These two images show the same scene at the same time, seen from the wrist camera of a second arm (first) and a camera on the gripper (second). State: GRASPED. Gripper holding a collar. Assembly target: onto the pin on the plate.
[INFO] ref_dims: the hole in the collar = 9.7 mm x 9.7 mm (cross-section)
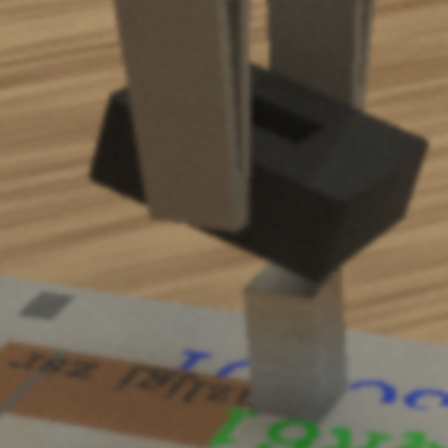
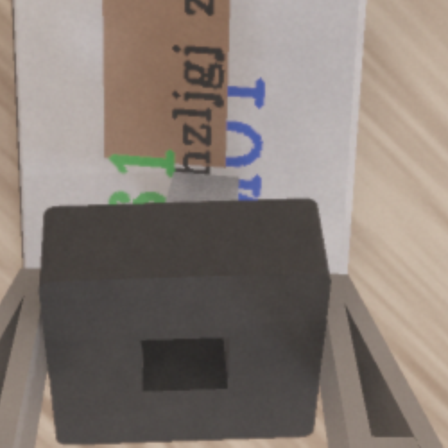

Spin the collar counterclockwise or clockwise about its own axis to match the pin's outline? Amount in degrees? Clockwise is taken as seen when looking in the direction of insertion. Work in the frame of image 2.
0°
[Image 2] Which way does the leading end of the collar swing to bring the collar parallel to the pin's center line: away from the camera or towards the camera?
Away
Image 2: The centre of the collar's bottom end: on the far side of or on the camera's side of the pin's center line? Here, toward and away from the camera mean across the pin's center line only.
Camera's side
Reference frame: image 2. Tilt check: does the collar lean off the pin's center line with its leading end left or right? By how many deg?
Left, 13°
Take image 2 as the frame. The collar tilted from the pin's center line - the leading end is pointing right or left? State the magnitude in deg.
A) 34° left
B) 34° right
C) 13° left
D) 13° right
C
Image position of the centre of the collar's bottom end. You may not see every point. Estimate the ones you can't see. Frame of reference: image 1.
(251, 199)
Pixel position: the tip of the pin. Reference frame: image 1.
(292, 277)
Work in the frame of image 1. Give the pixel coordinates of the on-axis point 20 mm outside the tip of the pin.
(283, 125)
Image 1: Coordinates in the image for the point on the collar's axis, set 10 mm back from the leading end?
(274, 124)
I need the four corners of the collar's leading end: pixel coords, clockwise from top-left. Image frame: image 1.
(82, 179), (192, 121), (407, 218), (317, 285)
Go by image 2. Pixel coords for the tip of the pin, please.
(190, 274)
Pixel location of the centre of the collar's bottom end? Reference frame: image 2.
(181, 287)
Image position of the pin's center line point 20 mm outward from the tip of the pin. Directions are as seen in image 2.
(168, 378)
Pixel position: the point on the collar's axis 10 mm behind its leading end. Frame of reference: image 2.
(185, 360)
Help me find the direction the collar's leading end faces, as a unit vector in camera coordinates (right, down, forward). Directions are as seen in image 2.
[-0.03, -0.60, 0.80]
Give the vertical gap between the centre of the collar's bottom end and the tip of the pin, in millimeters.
9.7 mm
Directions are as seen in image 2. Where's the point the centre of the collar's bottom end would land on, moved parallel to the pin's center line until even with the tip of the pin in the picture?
(191, 242)
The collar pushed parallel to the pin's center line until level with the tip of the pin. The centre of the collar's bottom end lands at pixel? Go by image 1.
(256, 271)
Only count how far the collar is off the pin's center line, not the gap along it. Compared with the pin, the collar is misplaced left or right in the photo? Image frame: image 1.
Left
